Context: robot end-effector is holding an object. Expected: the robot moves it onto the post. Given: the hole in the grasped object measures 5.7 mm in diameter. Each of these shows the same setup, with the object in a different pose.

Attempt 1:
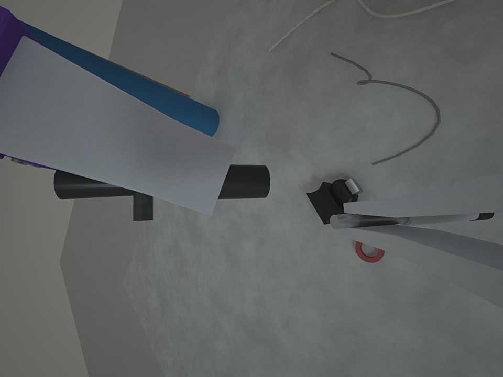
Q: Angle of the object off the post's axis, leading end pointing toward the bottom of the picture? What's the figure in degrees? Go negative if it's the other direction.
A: 0

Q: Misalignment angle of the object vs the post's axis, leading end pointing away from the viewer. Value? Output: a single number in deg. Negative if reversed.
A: 0

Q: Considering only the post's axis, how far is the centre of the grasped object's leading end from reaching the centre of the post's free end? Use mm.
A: 24 mm

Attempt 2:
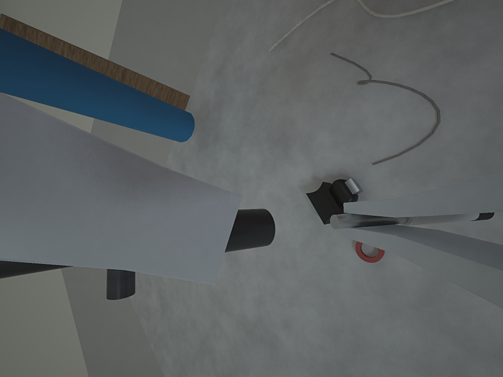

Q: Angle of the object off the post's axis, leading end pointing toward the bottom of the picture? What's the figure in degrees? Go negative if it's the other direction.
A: -1

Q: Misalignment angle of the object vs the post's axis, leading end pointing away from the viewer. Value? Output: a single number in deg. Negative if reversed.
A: 17

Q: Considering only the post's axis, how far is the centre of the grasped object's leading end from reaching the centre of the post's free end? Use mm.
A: 28 mm

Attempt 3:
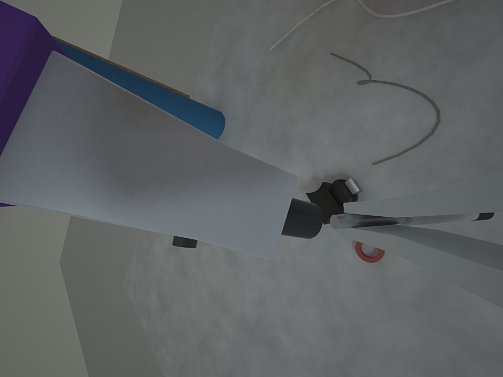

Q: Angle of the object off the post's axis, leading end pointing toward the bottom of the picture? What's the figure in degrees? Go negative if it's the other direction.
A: 11

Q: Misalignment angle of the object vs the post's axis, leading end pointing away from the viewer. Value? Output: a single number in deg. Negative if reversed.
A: 16

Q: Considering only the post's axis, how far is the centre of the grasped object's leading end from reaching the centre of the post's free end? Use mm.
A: 11 mm

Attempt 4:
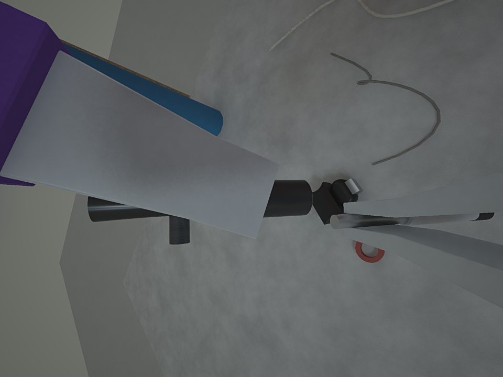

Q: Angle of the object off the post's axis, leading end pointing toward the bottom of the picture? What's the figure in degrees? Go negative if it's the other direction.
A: 0

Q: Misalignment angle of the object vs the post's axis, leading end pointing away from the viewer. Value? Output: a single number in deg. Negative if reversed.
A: 0

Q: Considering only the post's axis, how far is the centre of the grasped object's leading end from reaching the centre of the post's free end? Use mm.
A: 13 mm

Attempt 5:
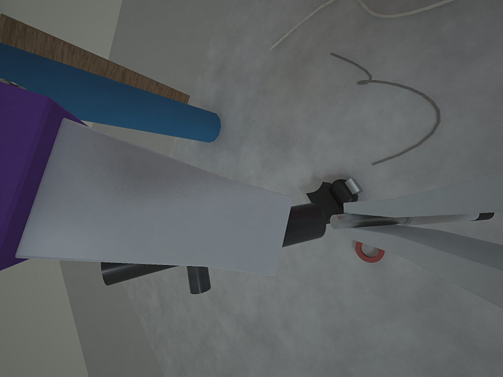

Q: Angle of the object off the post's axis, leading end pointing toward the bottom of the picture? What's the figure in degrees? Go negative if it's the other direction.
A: -7

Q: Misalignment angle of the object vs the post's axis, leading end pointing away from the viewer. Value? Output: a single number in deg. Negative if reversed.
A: 3

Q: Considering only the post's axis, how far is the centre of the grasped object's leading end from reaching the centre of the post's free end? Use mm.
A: 9 mm

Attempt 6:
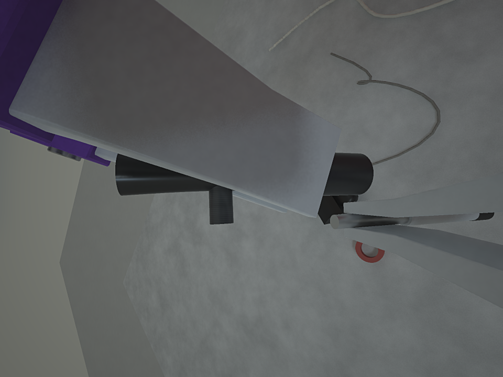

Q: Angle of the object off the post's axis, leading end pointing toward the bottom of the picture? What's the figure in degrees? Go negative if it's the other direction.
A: 0

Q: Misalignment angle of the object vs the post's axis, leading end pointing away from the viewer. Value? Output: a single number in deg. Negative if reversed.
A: 0

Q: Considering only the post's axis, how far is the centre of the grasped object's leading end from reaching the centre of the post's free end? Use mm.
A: 2 mm

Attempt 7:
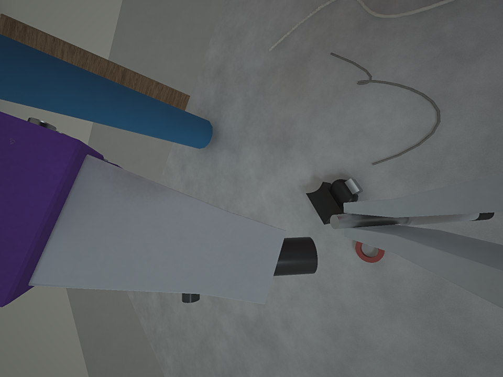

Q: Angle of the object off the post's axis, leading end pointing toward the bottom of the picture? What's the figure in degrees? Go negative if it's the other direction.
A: 2

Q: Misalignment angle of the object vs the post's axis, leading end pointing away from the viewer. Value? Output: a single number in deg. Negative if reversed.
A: -12

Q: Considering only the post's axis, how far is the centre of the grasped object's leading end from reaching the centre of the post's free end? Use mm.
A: 10 mm
